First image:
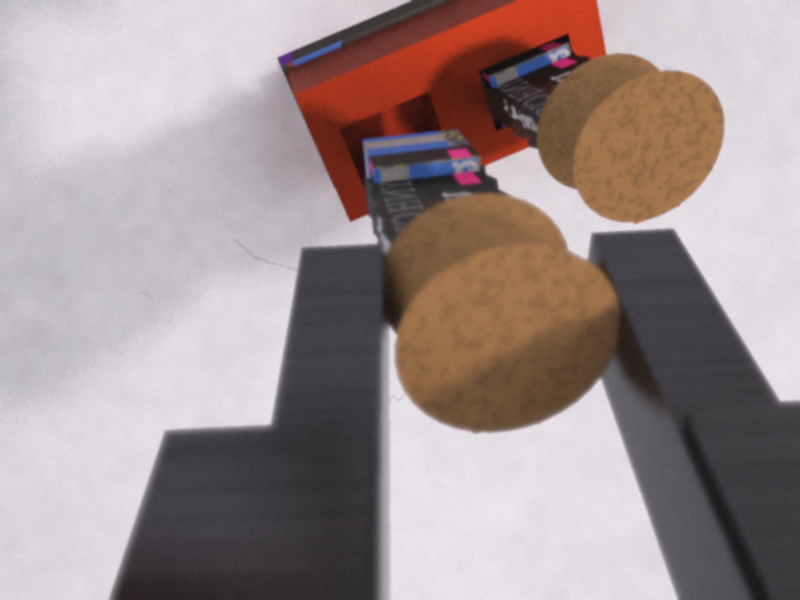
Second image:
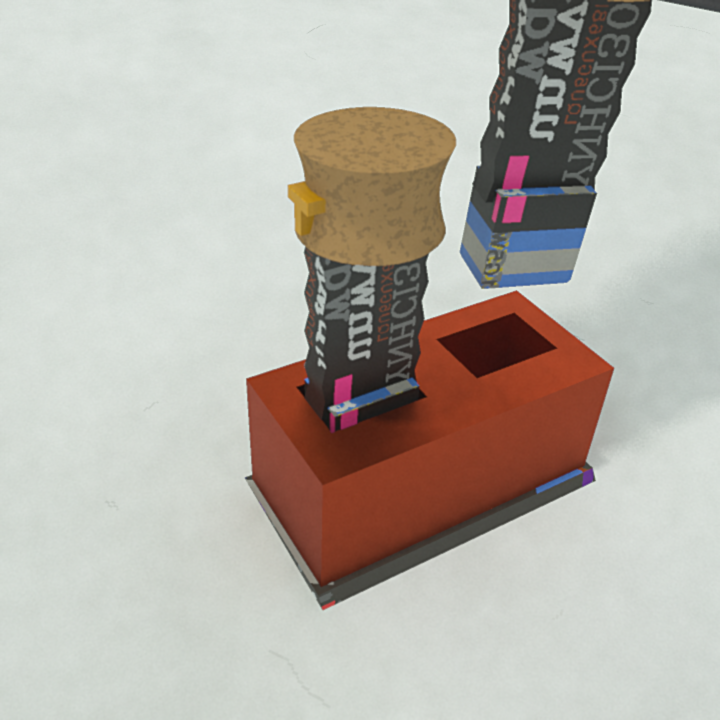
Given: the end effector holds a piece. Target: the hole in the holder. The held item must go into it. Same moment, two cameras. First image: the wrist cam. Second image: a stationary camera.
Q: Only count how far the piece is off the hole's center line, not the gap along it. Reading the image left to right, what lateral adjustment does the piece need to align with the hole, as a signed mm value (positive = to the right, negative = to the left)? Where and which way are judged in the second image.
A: -1 mm

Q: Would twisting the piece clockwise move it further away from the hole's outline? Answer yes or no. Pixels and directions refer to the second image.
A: Yes

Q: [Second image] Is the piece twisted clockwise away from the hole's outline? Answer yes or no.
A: Yes

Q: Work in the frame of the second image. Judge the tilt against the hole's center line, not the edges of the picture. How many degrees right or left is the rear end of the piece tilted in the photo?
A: 3° right.

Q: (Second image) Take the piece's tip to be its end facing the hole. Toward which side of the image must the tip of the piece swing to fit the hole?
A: Right

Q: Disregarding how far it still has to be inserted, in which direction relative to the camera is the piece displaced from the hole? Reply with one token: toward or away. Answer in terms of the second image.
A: toward
